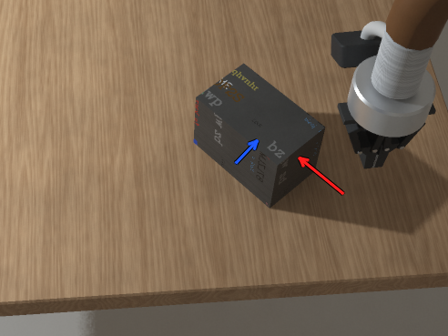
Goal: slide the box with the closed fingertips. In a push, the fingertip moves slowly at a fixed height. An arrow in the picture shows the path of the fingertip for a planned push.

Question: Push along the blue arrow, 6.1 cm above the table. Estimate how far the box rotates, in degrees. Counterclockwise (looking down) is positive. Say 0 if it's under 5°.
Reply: 14
